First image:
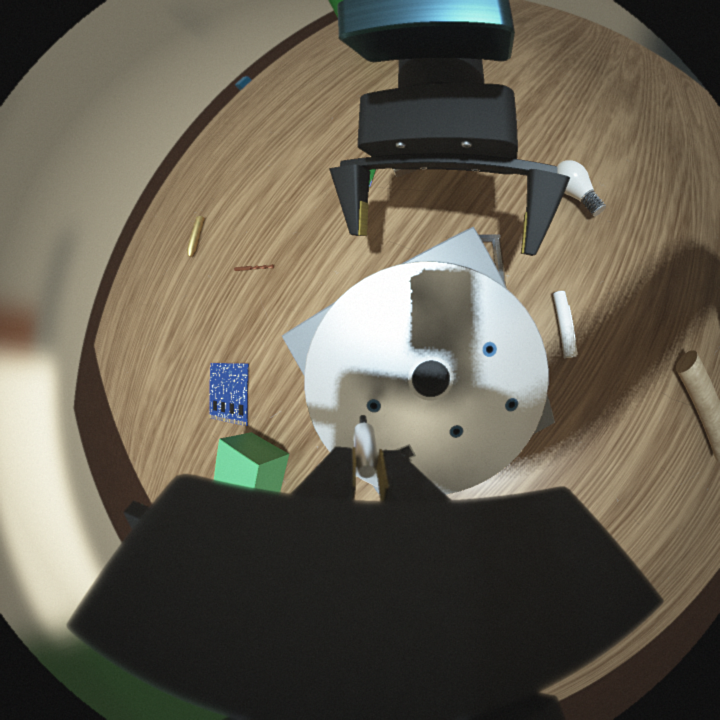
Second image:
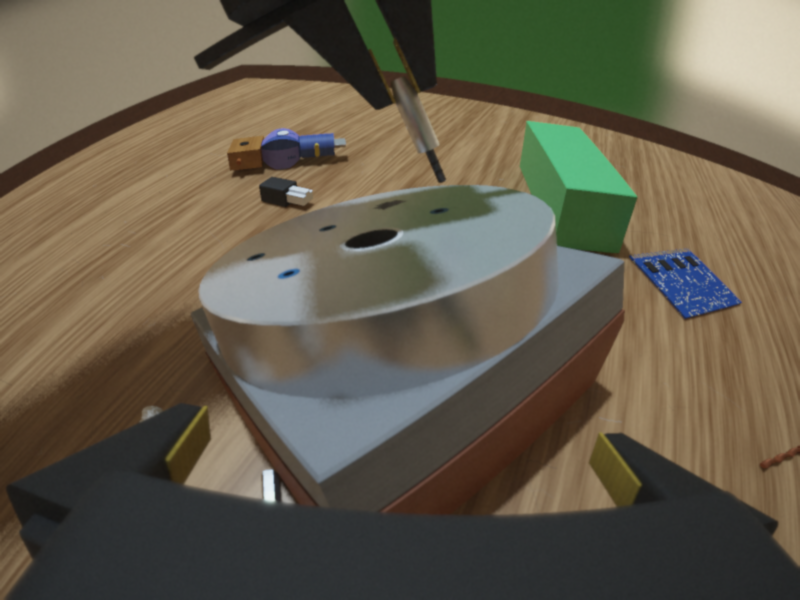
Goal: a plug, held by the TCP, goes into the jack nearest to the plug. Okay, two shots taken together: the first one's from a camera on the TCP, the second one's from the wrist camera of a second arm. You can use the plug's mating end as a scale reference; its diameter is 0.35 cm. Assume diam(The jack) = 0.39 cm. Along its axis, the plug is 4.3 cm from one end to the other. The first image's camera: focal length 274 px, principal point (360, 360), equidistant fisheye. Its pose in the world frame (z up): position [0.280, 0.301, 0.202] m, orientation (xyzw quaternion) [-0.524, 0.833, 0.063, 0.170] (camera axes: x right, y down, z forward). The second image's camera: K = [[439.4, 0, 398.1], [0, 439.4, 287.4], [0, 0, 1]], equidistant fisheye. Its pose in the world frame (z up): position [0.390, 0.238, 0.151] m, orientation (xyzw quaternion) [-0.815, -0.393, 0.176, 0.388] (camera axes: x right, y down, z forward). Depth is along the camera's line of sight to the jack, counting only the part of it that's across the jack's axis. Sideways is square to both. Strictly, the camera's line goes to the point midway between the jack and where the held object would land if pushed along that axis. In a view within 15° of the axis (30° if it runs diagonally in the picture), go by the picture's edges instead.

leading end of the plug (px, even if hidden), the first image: (362, 417)
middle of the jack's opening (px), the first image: (373, 405)
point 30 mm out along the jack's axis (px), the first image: (362, 433)
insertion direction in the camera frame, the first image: [0.20, -0.22, 0.95]
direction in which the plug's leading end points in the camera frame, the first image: [-0.02, -0.25, 0.97]
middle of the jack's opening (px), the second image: (439, 211)
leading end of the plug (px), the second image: (442, 181)
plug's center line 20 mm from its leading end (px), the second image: (422, 134)
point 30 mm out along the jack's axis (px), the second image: (425, 134)
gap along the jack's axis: 11 mm
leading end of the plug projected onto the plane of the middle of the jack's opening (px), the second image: (447, 207)
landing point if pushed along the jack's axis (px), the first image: (366, 409)

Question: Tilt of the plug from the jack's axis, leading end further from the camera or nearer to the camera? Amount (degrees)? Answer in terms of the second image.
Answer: 1° further

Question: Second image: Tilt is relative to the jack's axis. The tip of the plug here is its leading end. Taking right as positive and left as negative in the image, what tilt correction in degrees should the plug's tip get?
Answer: -13°

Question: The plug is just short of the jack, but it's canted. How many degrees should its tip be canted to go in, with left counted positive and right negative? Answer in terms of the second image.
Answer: +13°

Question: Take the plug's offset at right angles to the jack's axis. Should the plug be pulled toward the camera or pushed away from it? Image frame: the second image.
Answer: pulled

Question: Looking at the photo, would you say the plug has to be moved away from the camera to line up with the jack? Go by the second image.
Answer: No

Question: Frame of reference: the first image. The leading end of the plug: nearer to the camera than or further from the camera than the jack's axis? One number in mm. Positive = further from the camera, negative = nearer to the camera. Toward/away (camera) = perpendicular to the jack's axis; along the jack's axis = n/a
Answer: 3

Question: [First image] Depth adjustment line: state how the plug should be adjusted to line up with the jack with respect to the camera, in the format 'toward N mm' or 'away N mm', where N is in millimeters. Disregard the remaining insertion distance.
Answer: toward 3 mm
